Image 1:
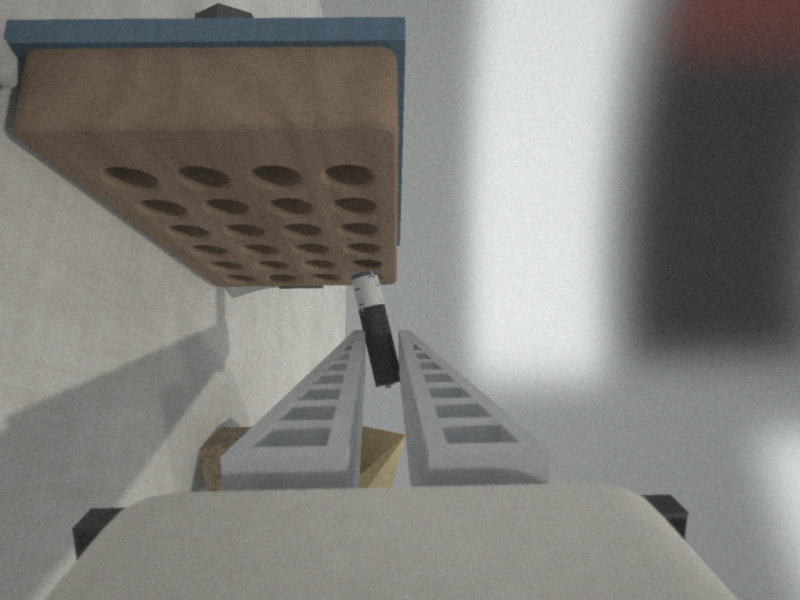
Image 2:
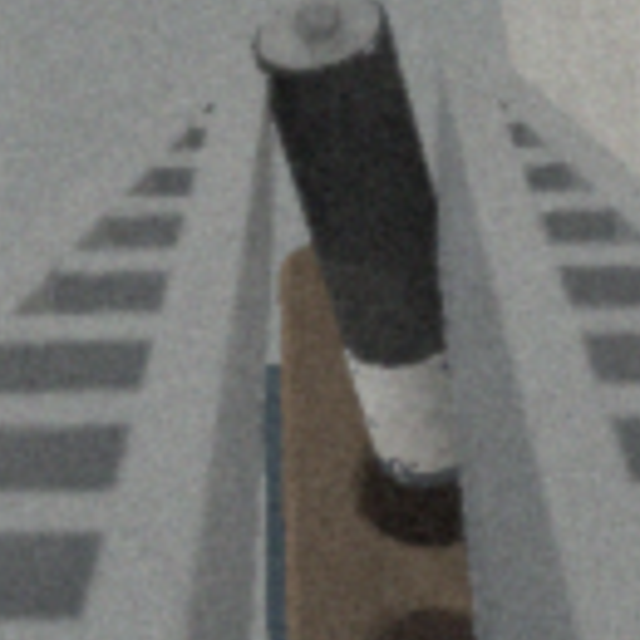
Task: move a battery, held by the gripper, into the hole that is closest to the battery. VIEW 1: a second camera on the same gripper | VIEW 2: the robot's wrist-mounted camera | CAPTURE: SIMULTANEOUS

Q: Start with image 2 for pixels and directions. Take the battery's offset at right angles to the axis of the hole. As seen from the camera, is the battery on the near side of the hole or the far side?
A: far
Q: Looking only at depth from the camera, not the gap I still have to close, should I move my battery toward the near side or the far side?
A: Toward the near side.
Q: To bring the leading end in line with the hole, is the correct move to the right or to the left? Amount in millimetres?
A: 1 mm left
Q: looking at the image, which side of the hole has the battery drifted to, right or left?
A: right
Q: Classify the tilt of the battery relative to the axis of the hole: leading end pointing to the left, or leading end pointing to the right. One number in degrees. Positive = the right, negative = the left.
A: 13
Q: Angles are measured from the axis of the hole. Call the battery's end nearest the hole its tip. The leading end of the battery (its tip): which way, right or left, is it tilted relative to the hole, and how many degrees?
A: Right, 13°
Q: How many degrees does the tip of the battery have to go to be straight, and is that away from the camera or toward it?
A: 3°, away from the camera
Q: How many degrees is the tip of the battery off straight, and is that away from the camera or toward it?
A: 3°, toward the camera
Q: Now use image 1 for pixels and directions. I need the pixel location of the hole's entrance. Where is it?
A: (365, 265)
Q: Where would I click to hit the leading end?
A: (363, 274)
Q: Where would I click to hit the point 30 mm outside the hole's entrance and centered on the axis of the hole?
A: (365, 341)
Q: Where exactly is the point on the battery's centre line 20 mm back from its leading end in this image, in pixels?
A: (375, 323)
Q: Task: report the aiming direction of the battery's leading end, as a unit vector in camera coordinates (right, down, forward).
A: [-0.23, -0.96, 0.16]
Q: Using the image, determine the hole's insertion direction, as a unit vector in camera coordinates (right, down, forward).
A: [-0.02, -0.97, 0.23]
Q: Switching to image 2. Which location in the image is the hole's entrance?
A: (430, 484)
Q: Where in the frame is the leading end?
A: (438, 442)
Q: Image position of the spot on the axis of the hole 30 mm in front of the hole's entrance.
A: (436, 225)
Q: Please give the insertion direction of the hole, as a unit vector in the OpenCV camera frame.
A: [-0.02, 0.81, 0.59]
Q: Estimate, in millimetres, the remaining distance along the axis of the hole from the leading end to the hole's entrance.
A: 3 mm
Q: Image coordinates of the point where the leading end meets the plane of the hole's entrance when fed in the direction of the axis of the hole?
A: (438, 467)
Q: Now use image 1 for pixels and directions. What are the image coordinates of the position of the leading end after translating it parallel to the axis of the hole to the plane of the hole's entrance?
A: (363, 266)
